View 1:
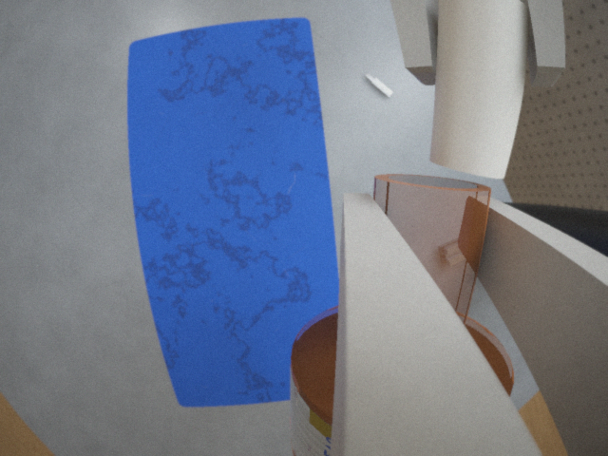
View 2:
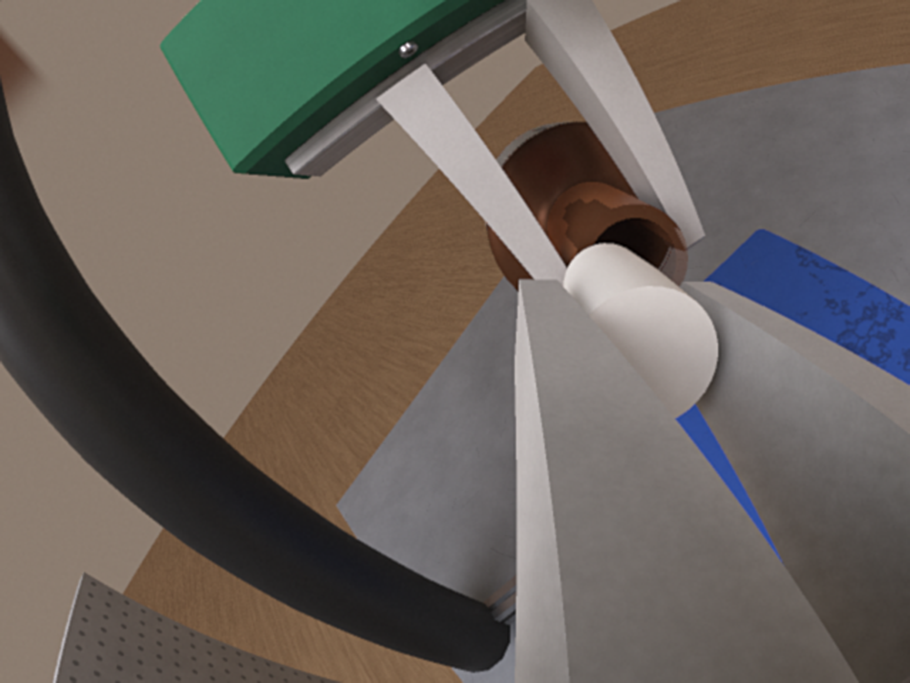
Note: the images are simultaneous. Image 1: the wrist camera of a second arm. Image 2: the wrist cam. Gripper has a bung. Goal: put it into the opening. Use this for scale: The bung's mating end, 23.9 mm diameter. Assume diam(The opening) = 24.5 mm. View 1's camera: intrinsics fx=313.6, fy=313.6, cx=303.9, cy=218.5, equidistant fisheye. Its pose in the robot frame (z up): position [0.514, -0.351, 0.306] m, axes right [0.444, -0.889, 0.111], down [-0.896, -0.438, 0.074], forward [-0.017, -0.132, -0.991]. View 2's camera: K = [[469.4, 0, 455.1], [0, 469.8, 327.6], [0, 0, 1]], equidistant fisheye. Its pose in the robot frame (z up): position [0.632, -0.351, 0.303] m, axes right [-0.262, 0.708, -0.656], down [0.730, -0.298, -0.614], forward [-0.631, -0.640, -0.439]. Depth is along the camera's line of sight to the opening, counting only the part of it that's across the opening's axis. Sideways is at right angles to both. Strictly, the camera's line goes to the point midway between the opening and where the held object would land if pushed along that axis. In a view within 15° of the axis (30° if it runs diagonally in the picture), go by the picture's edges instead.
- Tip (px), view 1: x=466, y=168
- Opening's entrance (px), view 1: x=433, y=181
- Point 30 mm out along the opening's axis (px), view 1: x=437, y=68
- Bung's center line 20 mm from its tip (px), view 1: x=478, y=94
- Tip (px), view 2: x=605, y=285
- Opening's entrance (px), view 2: x=633, y=264
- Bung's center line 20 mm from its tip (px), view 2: x=619, y=311
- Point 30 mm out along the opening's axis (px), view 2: x=678, y=307
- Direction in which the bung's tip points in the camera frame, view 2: [0.15, -0.36, 0.92]
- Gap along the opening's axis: 4 mm
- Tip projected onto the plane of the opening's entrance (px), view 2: x=601, y=279
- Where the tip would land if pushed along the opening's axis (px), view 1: x=465, y=183
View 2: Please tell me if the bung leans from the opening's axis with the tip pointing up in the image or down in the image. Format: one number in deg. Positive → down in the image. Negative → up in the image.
+2.9
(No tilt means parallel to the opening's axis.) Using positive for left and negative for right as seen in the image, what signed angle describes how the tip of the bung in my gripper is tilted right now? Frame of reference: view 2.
-6.6°
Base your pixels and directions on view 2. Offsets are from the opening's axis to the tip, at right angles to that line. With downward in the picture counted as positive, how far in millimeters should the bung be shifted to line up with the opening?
-5 mm
